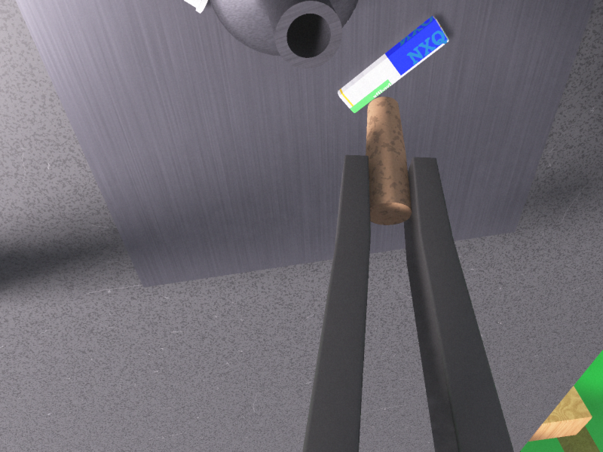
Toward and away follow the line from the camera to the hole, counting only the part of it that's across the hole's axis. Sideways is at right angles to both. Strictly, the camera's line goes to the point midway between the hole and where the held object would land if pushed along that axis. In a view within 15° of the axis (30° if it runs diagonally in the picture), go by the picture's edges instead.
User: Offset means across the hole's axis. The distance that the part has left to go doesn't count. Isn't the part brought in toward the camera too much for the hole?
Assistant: No
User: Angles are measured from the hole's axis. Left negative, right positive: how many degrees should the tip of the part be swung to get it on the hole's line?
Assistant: -17.4°
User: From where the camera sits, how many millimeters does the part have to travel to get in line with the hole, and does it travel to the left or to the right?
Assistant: 11 mm, to the left
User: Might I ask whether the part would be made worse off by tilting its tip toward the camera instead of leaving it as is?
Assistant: Yes
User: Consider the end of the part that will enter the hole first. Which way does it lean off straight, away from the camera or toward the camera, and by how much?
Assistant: Toward the camera, 11.9°
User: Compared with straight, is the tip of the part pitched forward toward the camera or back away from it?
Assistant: The tip is pitched forward toward the camera.
